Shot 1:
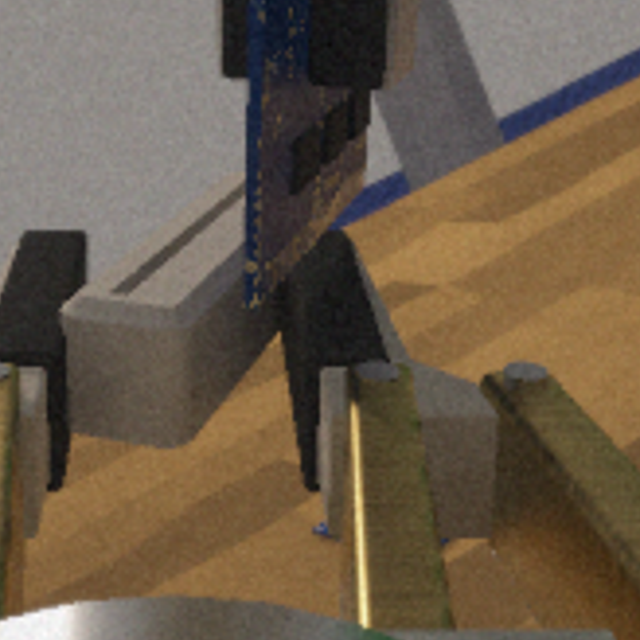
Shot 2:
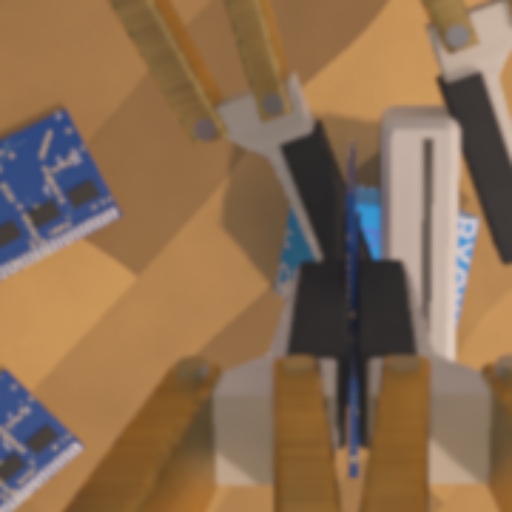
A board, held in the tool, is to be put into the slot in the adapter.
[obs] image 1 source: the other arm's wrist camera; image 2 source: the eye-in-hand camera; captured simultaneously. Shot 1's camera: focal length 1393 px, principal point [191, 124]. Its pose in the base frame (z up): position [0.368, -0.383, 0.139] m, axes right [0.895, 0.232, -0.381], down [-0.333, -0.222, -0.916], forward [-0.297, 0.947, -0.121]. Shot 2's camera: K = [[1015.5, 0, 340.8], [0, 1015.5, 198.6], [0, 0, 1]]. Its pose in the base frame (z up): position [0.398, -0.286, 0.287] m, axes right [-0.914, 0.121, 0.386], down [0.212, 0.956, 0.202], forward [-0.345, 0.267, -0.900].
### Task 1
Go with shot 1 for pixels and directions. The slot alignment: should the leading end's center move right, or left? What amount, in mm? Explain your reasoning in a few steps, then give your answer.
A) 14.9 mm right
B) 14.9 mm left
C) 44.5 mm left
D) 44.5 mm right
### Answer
Leading end at [312, 240], slot at [196, 227]
Gap along the axis ≈ 0.1 mm
Pushed straight in, it lands at [312, 241]
Its miss has a component of 115.6 px right
Scale that way ≈ 7.77 px/mm
Offset = 115.6 / 7.77 = 14.9 mm
Answer: B
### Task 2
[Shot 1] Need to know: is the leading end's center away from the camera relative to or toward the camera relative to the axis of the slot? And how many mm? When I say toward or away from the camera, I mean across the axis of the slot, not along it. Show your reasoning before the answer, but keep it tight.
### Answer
Shot 1: leading end at [312, 240], slot at [196, 227]
Shot 2: leading end at [352, 263], slot at [426, 262]
Let g be the gap along the axis, d the offset away from shot 1's camera, and s the offset to the right in shot 1
s ≈ 14.9 mm
In shot 1 it looks -1.4 mm out along the axis: 0.95 g + 0.3 d - 0.01 s = -1.4
In shot 2 it looks -2.9 mm out along the axis: 0.34 g + 0.94 d + 0.09 s = -2.9
Solving: g = 0.1 mm, d = -4.6 mm
Answer: Toward, 4.6 mm
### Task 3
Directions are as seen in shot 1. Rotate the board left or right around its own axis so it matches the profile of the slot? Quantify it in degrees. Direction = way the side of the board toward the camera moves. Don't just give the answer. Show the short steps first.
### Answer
Across its leading end, its midline runs from [306, 239] to [318, 240]
Matched to the slot, that would run from [306, 239] to [318, 240]
So it's rolled about 0°
Answer: 0°
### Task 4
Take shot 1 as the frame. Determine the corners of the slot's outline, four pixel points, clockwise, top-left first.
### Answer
[108, 293], [249, 176], [264, 177], [127, 295]
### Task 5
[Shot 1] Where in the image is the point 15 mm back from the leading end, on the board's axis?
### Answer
[315, 125]
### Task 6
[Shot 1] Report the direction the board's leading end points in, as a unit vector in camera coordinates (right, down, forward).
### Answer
[-0.01, 0.97, 0.23]
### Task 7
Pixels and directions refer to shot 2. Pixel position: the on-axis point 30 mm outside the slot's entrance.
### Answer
[437, 317]
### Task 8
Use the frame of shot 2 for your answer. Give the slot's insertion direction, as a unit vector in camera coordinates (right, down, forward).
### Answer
[0.01, -0.27, 0.96]
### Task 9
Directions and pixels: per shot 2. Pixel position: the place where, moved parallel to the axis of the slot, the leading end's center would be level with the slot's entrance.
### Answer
[352, 263]
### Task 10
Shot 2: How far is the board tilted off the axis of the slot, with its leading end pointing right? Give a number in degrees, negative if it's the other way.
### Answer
0
